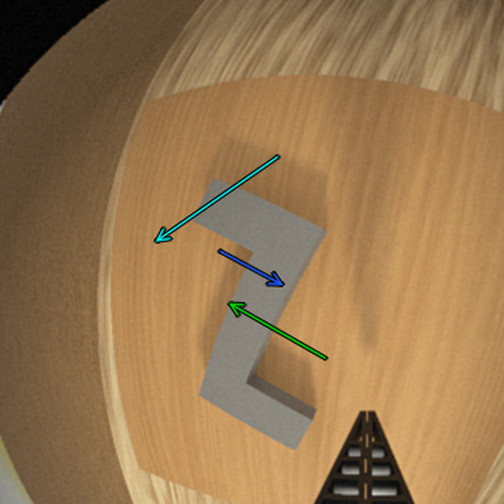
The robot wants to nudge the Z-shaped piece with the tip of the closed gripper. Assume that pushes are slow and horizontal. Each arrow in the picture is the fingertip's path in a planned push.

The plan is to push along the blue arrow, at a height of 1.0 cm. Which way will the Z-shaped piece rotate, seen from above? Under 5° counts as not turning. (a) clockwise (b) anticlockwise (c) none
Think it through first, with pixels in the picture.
The push goes from [220, 251] to [281, 284].
In the picture, it goes mostly right.
The center of mass is at [252, 318].
The push's line passes above the center of mass.
Pushing right, above the center of mass, turns it clockwise.
Answer: a
